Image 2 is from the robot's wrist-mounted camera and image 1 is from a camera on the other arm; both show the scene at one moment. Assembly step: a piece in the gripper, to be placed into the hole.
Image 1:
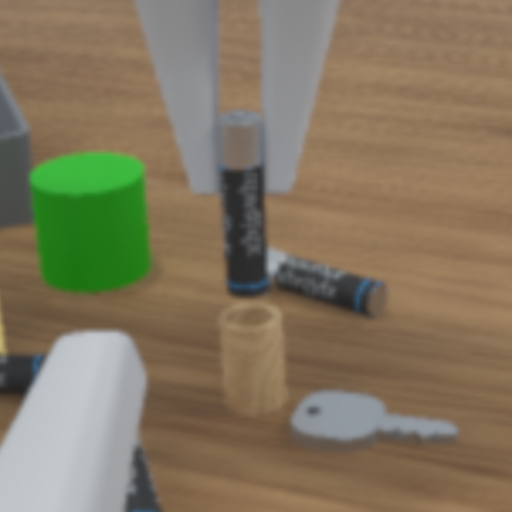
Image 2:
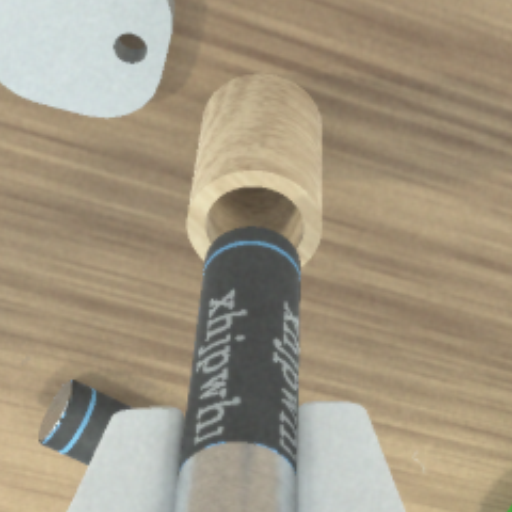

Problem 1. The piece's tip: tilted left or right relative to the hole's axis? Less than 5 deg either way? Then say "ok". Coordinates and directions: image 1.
ok
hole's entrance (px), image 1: (250, 316)
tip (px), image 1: (248, 290)
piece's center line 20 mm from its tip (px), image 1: (243, 213)
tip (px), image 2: (253, 263)
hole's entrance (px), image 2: (254, 227)
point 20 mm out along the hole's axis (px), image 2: (246, 339)
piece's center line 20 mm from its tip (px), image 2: (244, 385)
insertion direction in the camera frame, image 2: [-0.08, -0.61, 0.79]
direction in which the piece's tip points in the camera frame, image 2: [-0.08, -0.61, 0.79]
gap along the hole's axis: 7 mm
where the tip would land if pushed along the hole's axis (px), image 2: (255, 227)
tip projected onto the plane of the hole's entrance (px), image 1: (249, 316)
